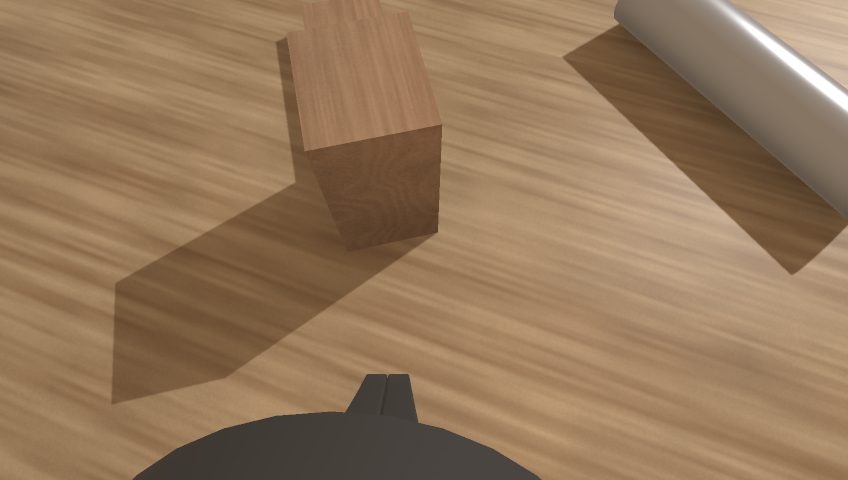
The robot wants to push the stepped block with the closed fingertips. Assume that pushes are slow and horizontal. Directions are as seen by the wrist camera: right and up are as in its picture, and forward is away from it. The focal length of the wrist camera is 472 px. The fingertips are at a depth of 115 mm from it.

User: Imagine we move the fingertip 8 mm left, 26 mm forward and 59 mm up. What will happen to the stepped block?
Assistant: It slides along with almost no turn.
